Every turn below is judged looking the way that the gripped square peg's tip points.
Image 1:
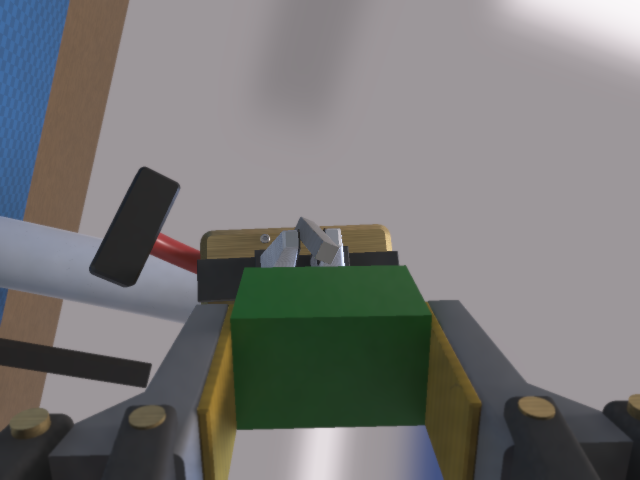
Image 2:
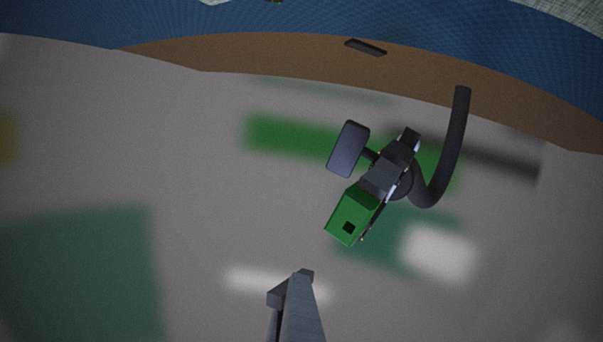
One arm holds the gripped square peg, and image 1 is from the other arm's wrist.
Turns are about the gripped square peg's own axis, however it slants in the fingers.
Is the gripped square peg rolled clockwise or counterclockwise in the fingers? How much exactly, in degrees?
27.0° counterclockwise
